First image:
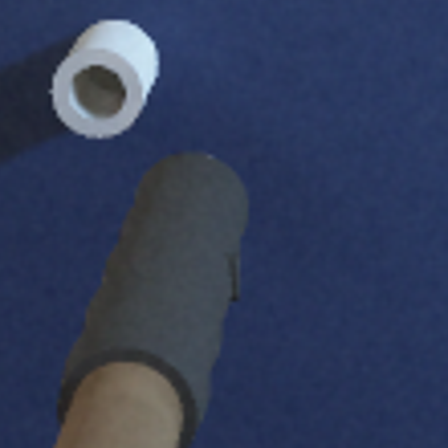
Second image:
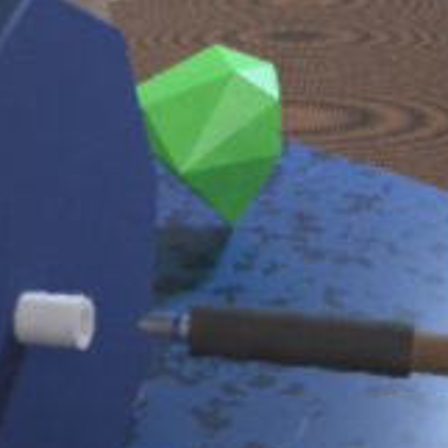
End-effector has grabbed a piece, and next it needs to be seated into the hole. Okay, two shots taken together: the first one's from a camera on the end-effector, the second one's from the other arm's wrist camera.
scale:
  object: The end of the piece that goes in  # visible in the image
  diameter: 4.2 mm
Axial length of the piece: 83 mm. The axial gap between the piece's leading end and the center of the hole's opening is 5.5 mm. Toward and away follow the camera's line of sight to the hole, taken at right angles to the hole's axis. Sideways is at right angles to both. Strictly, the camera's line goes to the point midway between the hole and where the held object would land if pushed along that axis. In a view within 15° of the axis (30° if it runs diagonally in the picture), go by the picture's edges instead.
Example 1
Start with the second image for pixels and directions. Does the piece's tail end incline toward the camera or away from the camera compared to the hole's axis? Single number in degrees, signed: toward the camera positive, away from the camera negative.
0
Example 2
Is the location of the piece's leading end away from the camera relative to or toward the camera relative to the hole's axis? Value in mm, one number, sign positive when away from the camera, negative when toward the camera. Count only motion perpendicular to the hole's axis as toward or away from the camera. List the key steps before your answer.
The second image: tip at (141, 324), hole at (84, 323)
The first image: tip at (202, 170), hole at (97, 93)
Let g be the gap along the axis, d the offset away from the second image's camera, and s the offset downward in the second image
s ≈ -0.6 mm
In the second image it looks 8.8 mm out along the axis: 0.94 g + 0.35 d = 8.8
In the first image it looks 10.4 mm across the axis (right is positive): 1.0 d = 10.4
Solving: g = 5.5 mm, d = 10.4 mm
Answer: 10.4
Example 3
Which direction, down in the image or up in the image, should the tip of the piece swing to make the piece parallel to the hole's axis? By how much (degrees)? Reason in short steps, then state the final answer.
Tip at (141, 324)
30 mm back along its center line: (332, 342)
If it were straight, that would be at (332, 342)
The difference has a component of 0.0 px up in the image
At about 6.7 px/mm, that's 0.0 / 6.7 = 0.0 mm
Its tail end leans asin(0.0 / 30) = 0° that way
Answer: 0 degrees
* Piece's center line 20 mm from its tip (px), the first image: (173, 265)
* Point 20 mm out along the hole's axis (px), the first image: (52, 172)
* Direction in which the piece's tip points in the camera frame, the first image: [0.08, -0.16, 0.98]
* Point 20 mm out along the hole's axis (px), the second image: (216, 334)
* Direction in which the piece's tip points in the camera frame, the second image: [-0.94, -0.12, 0.31]
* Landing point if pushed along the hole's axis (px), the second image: (107, 321)
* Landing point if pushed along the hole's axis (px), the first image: (209, 148)
